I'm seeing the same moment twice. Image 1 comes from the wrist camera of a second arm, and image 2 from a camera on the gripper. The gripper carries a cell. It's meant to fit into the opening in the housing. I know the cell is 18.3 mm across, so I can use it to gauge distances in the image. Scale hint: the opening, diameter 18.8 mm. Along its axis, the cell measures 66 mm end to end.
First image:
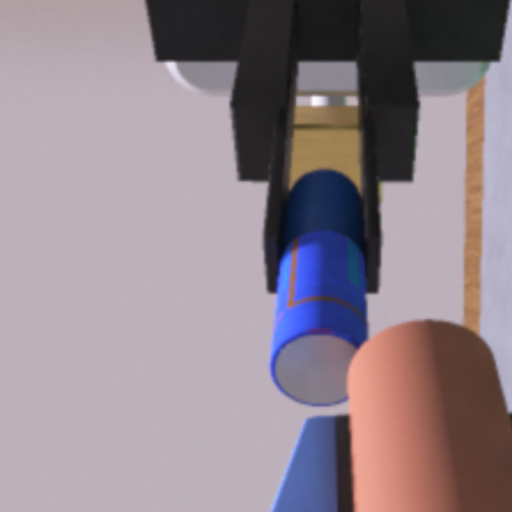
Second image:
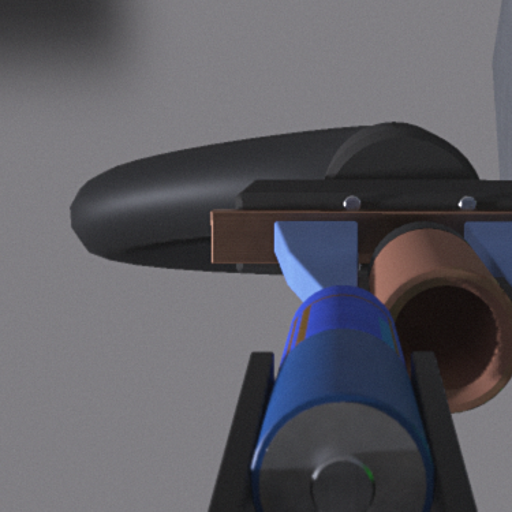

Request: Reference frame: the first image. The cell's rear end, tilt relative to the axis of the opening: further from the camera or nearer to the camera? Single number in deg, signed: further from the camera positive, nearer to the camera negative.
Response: 3

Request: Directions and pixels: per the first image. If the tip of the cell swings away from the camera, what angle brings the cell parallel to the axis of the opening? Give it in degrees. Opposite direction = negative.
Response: 3

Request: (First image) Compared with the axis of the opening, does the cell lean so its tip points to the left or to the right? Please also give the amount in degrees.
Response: Left, 1 deg
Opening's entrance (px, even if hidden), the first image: (421, 375)
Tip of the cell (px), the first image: (320, 370)
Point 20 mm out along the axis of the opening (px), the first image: (411, 306)
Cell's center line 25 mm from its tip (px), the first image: (322, 293)
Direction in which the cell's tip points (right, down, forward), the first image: [0.00, 0.64, -0.77]
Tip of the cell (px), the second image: (342, 338)
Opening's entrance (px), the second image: (446, 341)
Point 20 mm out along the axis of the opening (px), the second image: (460, 377)
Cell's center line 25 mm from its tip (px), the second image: (342, 376)
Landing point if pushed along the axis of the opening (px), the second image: (342, 333)
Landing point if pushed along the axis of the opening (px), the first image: (320, 381)

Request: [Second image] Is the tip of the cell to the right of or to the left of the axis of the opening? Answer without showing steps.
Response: Left

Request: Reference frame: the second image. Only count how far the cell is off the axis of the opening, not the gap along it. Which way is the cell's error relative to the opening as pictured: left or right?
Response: Left
